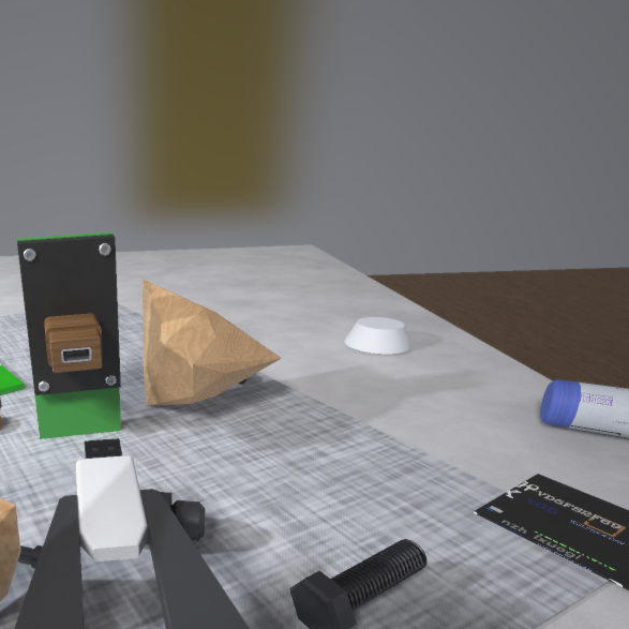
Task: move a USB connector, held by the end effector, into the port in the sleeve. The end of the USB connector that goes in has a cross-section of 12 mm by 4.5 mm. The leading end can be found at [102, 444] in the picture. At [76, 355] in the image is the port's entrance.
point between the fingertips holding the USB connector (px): [109, 496]
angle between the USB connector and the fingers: 0°
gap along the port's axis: 75.8 mm
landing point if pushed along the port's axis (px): [82, 364]
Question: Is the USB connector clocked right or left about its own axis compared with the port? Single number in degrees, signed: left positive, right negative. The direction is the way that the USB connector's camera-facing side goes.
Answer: 0
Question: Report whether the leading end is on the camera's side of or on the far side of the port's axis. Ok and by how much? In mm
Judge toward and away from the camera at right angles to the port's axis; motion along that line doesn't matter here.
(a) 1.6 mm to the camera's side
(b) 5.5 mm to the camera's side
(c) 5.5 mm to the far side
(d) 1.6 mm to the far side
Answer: c
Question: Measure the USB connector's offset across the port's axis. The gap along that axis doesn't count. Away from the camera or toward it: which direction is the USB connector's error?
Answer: Away from the camera.
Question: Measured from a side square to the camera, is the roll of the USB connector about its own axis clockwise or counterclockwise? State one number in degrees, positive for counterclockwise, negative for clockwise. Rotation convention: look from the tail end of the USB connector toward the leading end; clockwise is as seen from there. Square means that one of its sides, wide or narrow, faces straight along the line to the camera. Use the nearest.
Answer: -4
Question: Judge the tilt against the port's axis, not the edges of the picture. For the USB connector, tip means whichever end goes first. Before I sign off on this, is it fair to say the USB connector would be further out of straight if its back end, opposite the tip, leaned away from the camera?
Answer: Yes
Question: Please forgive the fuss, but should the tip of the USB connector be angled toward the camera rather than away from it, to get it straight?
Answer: No
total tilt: 5°
